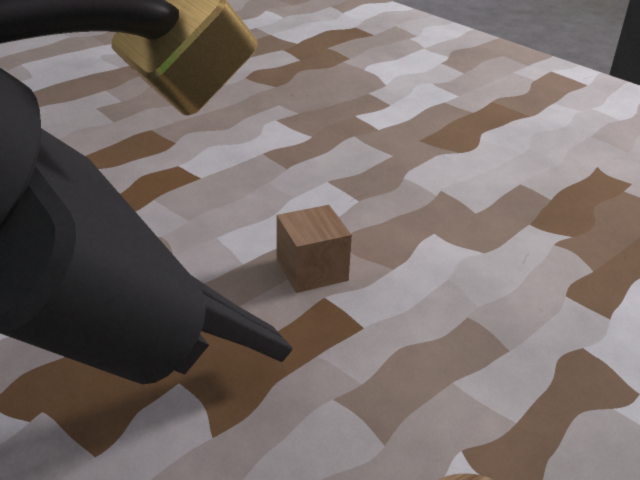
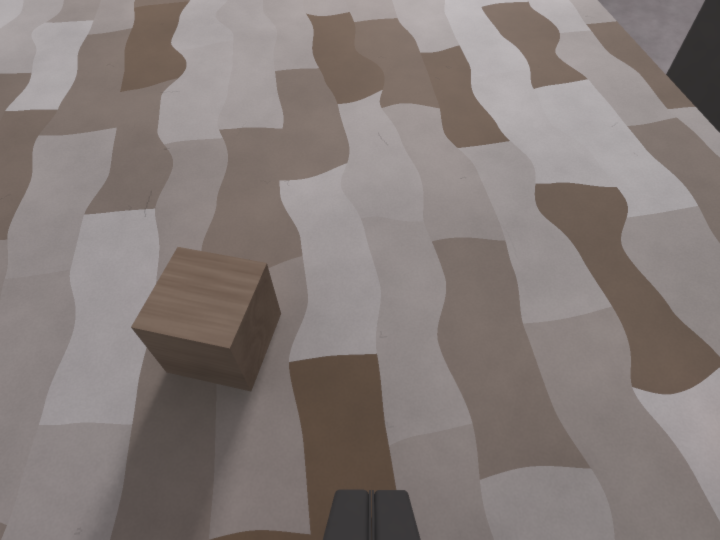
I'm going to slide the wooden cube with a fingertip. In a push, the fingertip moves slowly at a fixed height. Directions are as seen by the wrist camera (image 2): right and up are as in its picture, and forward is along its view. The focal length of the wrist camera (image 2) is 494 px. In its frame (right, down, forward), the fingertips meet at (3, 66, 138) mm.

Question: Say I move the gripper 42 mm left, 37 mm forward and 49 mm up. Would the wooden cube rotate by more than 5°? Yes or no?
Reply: Yes
